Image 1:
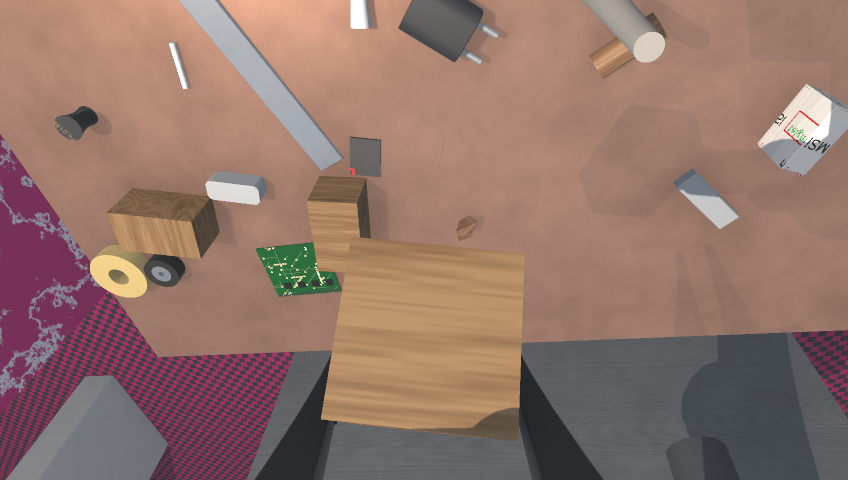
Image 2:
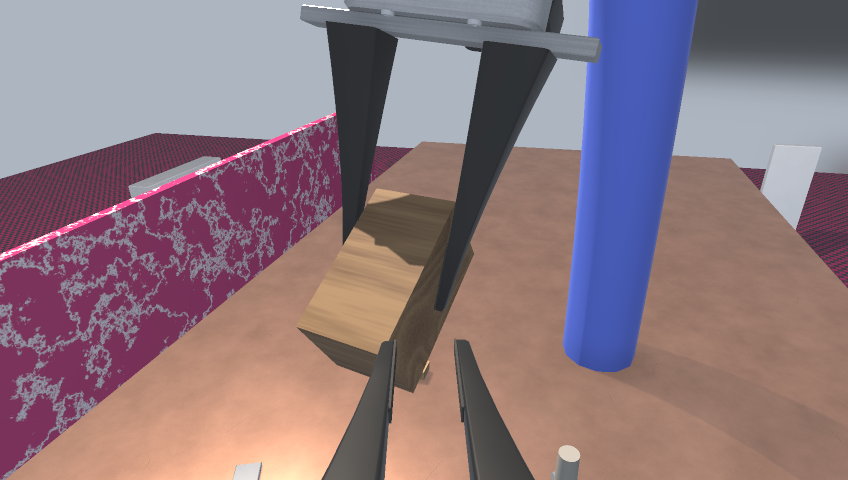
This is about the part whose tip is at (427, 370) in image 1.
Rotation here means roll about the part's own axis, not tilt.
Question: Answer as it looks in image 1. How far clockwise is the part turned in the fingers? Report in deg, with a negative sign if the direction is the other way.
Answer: +6.7
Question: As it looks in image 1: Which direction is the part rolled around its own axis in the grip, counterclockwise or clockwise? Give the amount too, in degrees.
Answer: 6.7 degrees clockwise
